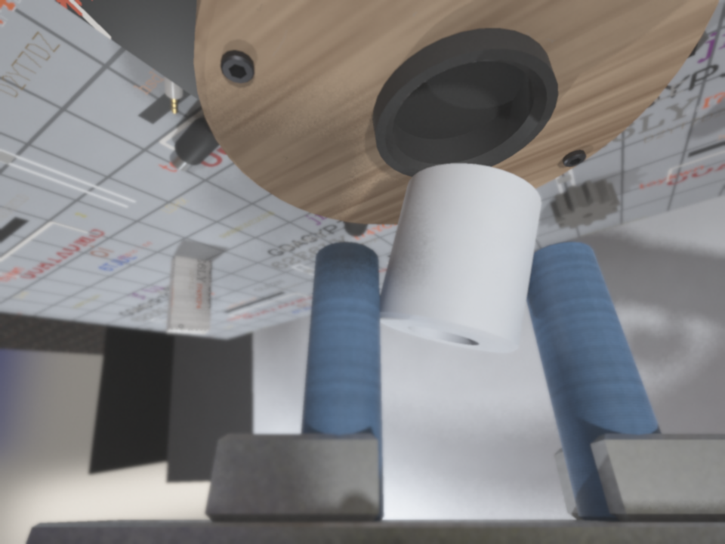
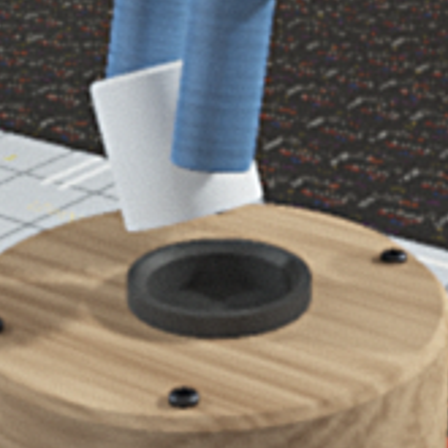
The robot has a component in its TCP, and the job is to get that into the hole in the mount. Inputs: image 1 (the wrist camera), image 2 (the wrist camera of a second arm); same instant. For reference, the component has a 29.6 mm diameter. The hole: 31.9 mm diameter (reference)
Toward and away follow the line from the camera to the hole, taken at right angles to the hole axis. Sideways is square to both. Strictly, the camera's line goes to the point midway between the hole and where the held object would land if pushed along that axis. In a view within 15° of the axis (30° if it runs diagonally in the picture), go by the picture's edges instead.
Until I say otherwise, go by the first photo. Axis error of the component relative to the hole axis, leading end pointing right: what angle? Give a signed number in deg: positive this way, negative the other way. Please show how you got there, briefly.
Leading end at [470, 199]
30 mm back along its center line: [444, 328]
If it were straight, that would be at [501, 329]
The difference has a component of 55.5 px left
At about 4.99 px/mm, that's 55.5 / 4.99 = 11.1 mm
Its tail end leans asin(11.1 / 30) = 22° that way, so its leading end points right
Final answer: 22
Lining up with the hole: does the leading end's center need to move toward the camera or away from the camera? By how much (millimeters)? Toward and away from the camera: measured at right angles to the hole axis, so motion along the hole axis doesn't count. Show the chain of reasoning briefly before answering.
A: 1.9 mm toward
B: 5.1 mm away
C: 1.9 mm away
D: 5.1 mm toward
The first photo: leading end at [470, 199], hole at [463, 128]
The second photo: leading end at [194, 211], hole at [218, 274]
Let g be the gap along the axis, d the offset away from the first photo's camera, and s the offset to the right in the first photo
s ≈ -2.0 mm
In the first photo it looks 15.4 mm out along the axis: 0.79 g + 0.61 d + 0.01 s = 15.4
In the second photo it looks 13.3 mm out along the axis: 0.91 g - 0.29 d - 0.31 s = 13.3
Solving: g = 15.6 mm, d = 5.1 mm
Final answer: D
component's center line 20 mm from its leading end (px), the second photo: [171, 120]
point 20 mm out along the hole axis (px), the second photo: [217, 189]
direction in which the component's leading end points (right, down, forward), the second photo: [0.25, 0.97, 0.03]
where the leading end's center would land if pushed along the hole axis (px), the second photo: [195, 278]
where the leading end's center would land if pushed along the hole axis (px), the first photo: [457, 143]
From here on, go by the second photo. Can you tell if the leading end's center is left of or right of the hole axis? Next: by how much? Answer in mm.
5.1 mm left
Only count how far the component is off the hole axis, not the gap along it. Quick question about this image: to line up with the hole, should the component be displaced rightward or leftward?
It should be displaced rightward.
